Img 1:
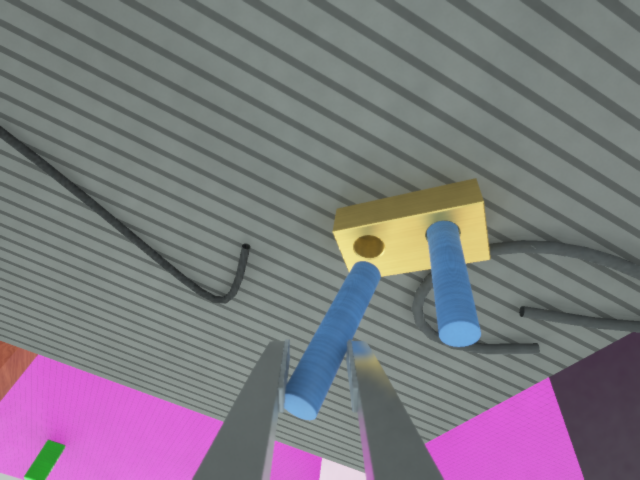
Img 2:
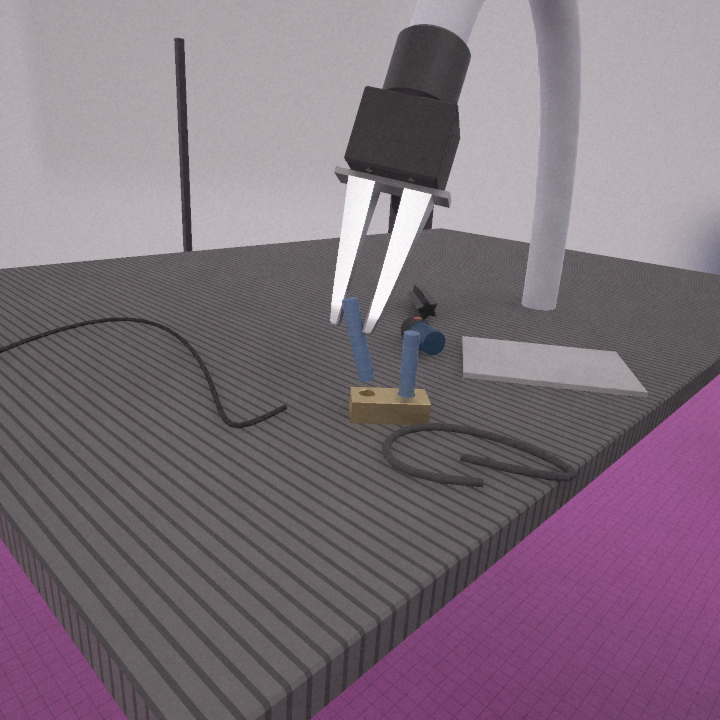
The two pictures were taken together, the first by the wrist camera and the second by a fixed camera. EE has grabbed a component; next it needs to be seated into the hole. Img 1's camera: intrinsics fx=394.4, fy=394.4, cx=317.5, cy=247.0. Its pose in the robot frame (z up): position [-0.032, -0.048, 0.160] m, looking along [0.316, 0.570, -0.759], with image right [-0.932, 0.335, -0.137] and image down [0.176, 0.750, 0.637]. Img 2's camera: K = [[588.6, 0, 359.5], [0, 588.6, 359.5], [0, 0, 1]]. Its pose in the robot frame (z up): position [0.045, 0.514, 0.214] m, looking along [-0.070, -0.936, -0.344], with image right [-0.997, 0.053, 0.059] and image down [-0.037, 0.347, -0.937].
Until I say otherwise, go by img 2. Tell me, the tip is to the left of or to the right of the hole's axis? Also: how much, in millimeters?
Left, 1.1 mm
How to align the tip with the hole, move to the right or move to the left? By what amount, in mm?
Right, 1.1 mm
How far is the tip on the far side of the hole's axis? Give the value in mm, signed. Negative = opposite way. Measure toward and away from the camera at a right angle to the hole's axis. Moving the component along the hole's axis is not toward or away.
-2.9
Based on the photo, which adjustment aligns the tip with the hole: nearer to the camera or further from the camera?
Further
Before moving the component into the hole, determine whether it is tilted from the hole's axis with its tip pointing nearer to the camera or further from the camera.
Nearer
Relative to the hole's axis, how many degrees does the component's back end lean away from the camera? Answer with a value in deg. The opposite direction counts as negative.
4
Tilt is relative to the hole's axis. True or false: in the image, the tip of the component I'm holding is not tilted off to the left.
True
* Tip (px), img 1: [366, 272]
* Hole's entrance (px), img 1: [368, 247]
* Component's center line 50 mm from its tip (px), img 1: [320, 362]
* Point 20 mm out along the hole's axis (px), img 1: [367, 278]
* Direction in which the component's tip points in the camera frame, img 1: [0.41, -0.58, 0.70]
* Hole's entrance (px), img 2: [367, 392]
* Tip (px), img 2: [367, 379]
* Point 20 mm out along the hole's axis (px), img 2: [368, 370]
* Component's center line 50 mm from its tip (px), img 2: [354, 320]
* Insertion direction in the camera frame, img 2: [-0.06, 0.94, 0.34]
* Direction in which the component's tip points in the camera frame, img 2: [0.21, 0.94, 0.26]
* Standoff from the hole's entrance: 13.6 mm
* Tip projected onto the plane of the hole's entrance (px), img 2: [365, 394]
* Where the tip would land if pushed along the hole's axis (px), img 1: [367, 252]
